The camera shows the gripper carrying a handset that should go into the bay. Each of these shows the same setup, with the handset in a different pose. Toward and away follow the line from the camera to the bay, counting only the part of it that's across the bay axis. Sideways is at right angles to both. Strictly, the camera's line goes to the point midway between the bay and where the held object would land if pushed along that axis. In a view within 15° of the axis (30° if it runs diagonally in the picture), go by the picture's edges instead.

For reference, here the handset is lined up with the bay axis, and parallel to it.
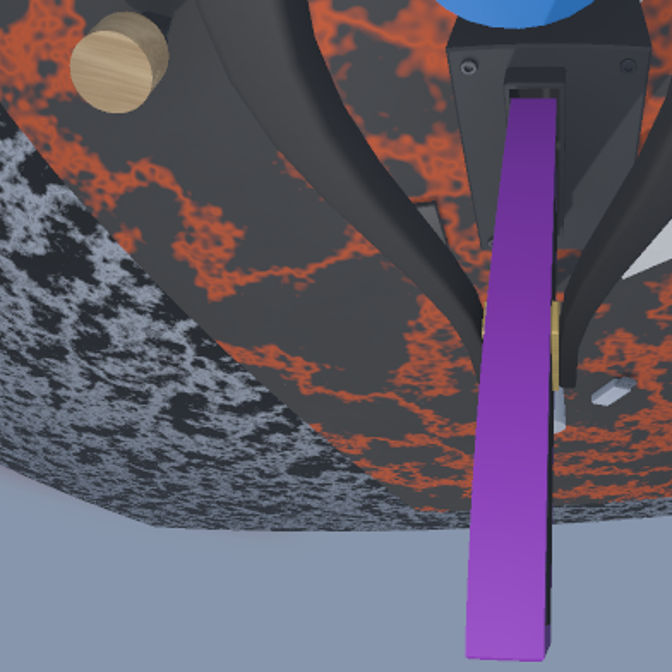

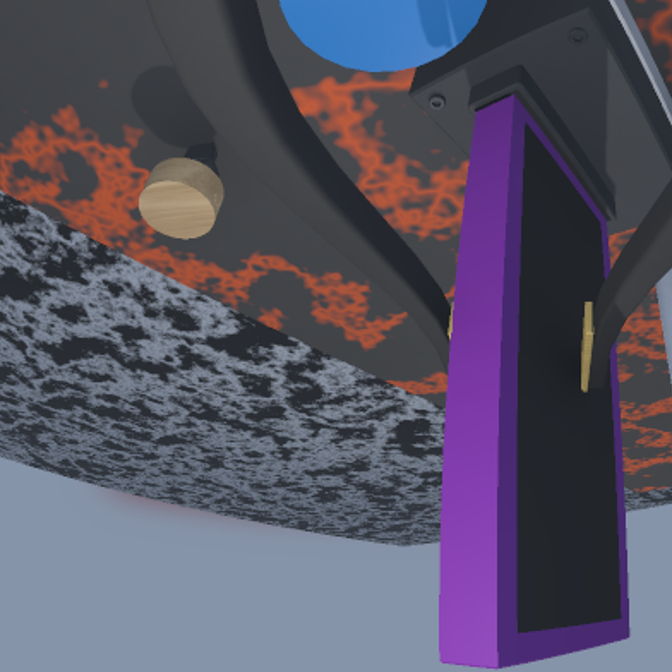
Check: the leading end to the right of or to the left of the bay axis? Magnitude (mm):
Left, 0.5 mm

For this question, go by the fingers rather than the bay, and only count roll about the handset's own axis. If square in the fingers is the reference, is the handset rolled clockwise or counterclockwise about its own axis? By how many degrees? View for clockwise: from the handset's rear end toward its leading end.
Counterclockwise, 27 degrees

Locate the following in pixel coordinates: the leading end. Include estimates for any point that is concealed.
(548, 170)

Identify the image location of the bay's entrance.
(550, 169)

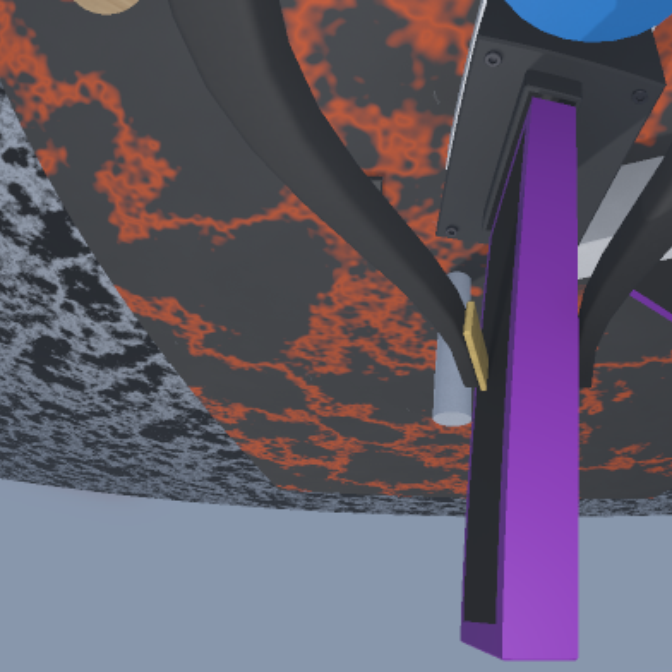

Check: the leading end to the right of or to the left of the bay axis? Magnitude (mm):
Right, 0.7 mm

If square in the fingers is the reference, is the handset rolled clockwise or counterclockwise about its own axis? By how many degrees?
Clockwise, 16 degrees

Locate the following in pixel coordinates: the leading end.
(527, 177)

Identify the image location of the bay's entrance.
(525, 172)

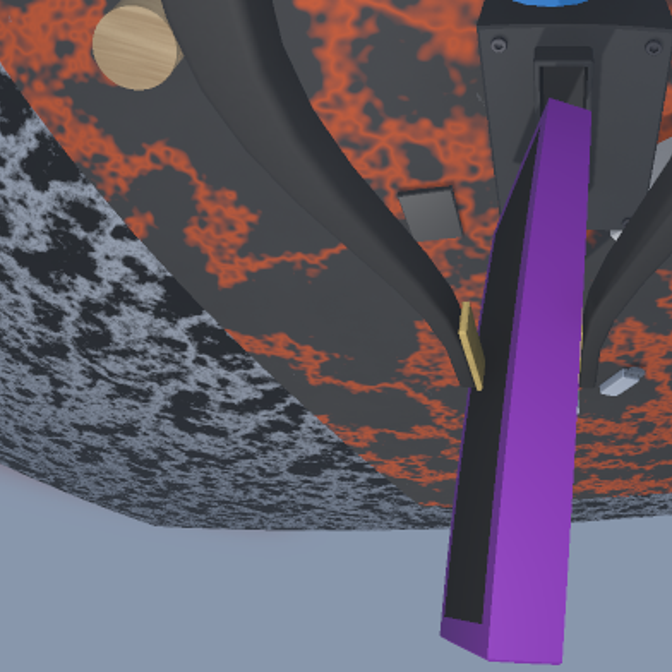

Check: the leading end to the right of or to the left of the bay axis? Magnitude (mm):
Left, 7.1 mm

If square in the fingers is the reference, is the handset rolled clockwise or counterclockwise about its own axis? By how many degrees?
Clockwise, 20 degrees

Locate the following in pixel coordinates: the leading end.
(536, 177)

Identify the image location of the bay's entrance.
(562, 148)

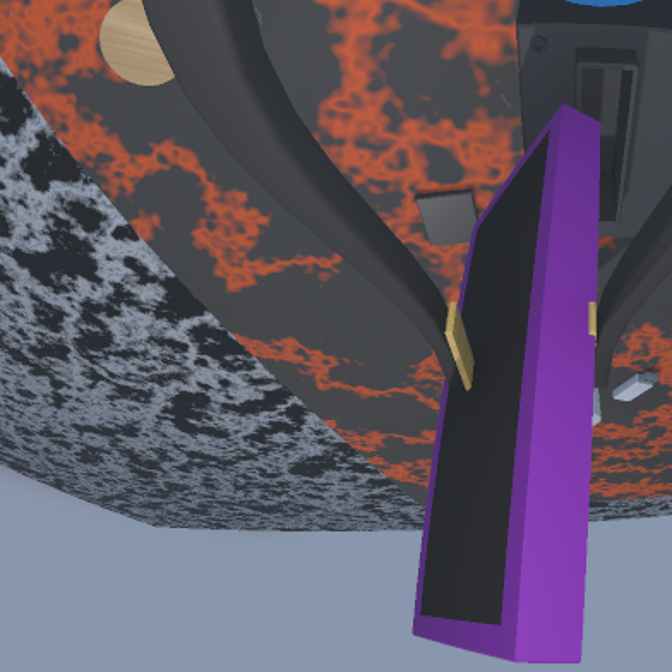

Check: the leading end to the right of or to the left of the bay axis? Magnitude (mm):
Left, 19.6 mm

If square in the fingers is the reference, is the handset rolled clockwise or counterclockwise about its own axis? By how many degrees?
Clockwise, 30 degrees

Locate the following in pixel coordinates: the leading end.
(529, 178)

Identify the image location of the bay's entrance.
(601, 153)

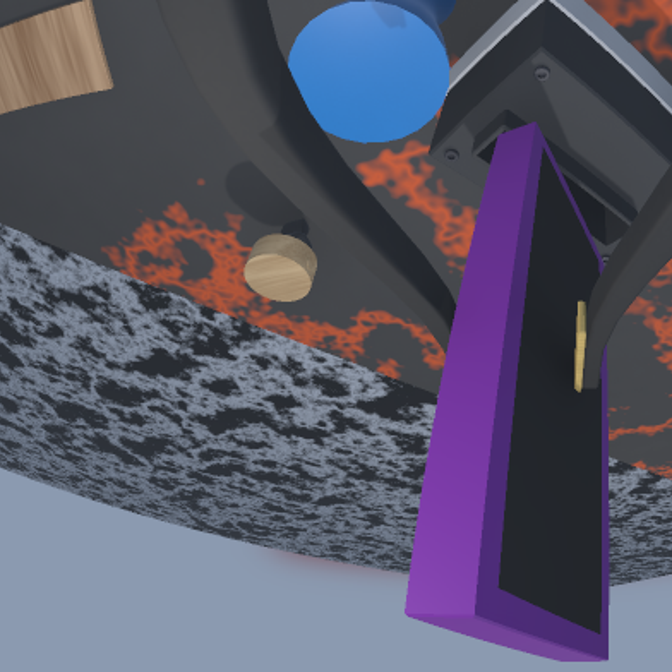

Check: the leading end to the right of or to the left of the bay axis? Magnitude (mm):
Left, 1.2 mm

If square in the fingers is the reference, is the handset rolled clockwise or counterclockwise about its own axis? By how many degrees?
Counterclockwise, 22 degrees

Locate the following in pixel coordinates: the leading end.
(556, 203)

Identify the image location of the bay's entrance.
(561, 193)

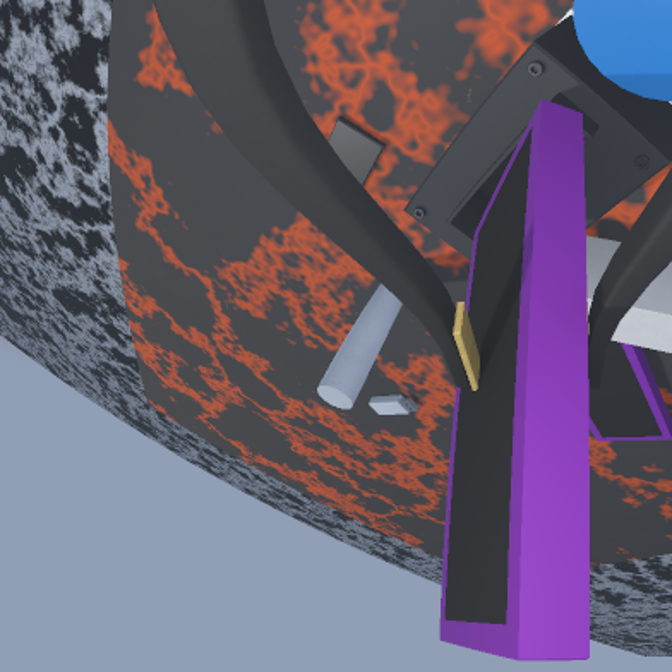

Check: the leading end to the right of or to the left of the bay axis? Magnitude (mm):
Right, 1.8 mm

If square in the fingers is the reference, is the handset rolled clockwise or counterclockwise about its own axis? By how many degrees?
Clockwise, 24 degrees

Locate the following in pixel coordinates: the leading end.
(521, 177)

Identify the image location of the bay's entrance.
(510, 183)

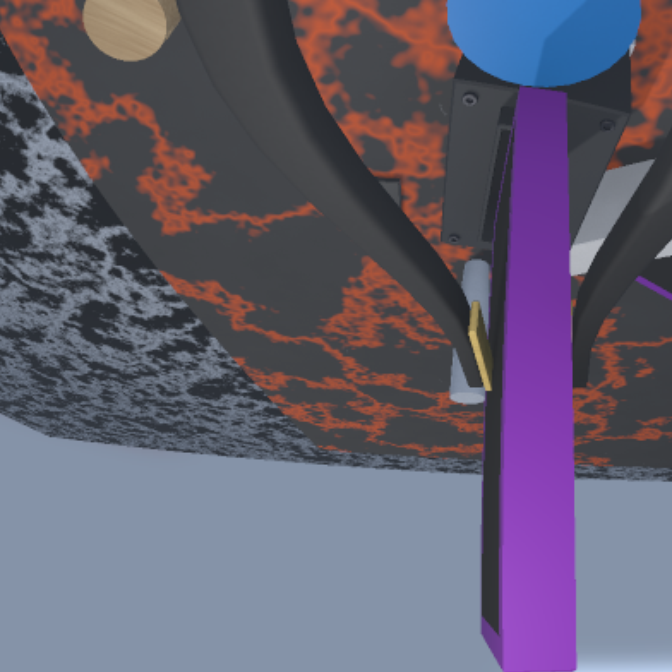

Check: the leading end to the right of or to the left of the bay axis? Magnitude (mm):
Right, 3.3 mm

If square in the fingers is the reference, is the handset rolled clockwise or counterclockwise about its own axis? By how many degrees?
Clockwise, 12 degrees

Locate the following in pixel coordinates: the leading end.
(524, 165)

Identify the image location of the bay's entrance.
(508, 194)
